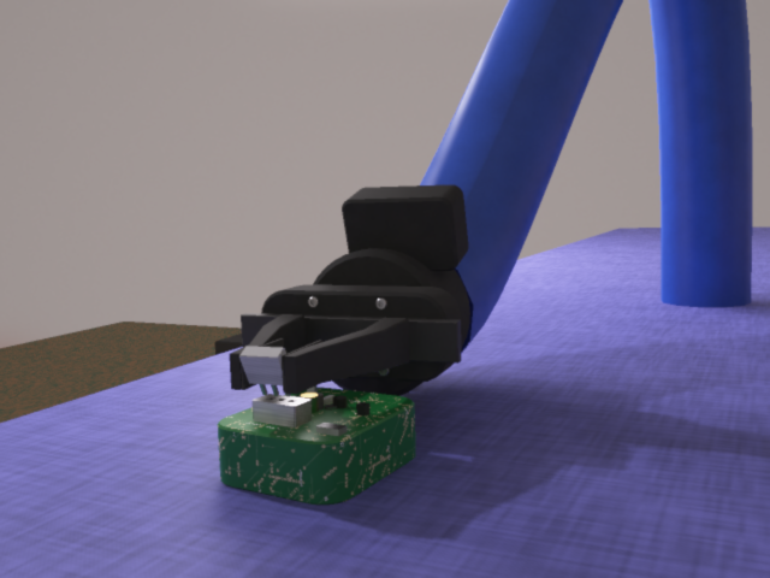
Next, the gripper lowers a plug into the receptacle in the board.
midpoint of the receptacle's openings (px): [281, 399]
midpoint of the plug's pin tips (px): [277, 394]
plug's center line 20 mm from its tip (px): [262, 354]
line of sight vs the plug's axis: 52.8 degrees
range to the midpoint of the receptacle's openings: 31.4 cm
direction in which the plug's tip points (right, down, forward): [0.20, 0.82, 0.53]
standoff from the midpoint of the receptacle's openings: 3.0 mm
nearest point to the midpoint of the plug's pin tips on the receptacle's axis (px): [281, 392]
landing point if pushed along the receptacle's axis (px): [277, 402]

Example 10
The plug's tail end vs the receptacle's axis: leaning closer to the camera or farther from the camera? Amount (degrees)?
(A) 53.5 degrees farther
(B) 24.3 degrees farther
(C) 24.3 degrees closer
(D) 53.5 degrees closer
C

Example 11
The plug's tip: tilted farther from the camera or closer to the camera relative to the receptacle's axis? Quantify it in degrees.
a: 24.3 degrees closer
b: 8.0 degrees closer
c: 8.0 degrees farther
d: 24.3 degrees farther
d

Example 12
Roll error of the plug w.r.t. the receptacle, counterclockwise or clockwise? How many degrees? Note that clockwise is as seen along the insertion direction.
counterclockwise, 9.1 degrees

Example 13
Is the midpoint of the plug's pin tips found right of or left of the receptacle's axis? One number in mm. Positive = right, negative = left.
-1.6

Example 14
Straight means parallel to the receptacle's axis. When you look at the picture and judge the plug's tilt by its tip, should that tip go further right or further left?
The tip should go further left.

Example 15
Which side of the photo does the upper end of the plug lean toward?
The left.

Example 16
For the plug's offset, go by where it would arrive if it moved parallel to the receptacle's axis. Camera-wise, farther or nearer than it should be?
Nearer
